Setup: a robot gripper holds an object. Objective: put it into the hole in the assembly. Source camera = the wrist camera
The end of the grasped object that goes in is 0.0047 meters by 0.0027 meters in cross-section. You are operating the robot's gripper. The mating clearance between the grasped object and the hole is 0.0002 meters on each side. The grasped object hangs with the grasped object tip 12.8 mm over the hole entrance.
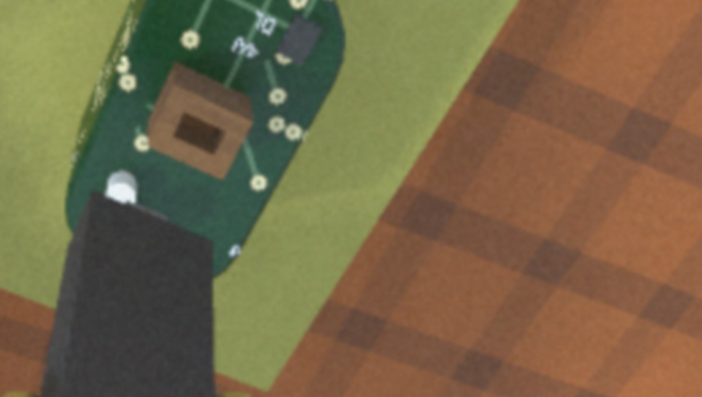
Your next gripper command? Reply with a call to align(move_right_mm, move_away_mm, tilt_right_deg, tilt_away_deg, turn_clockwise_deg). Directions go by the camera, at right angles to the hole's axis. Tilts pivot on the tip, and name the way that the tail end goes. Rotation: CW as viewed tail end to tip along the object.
align(5.9, -3.8, 0, 0, 0)
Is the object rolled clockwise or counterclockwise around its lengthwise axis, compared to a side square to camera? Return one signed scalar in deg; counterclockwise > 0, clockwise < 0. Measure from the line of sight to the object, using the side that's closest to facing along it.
-19
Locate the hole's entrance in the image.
[199, 133]
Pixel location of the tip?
[142, 217]
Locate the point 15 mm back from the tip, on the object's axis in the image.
[135, 293]
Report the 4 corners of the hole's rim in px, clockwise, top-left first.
[184, 111], [226, 131], [214, 155], [172, 136]
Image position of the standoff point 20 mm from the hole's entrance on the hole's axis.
[200, 219]
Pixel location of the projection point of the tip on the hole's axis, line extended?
[199, 186]
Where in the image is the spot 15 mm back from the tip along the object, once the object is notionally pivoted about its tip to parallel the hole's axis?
[136, 293]
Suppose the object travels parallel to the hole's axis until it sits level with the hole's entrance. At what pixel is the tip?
[146, 164]
